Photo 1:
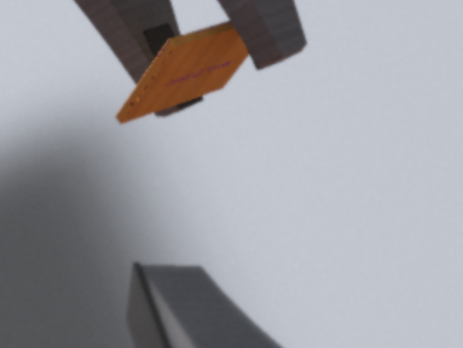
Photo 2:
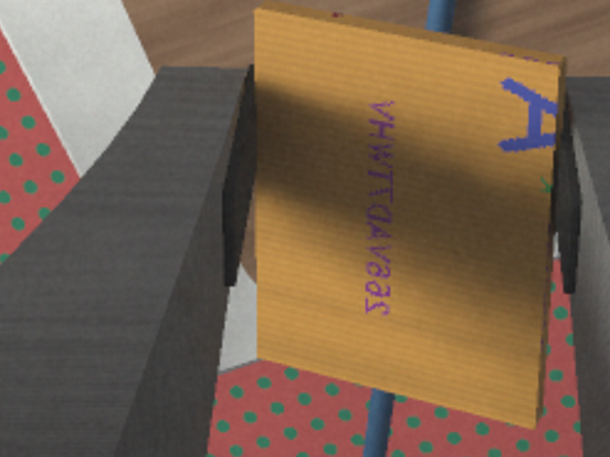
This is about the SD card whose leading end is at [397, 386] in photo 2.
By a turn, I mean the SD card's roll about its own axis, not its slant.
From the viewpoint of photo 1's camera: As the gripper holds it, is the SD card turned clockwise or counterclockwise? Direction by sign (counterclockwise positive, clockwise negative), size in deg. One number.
20.3

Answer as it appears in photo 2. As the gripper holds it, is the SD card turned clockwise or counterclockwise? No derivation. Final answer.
Clockwise
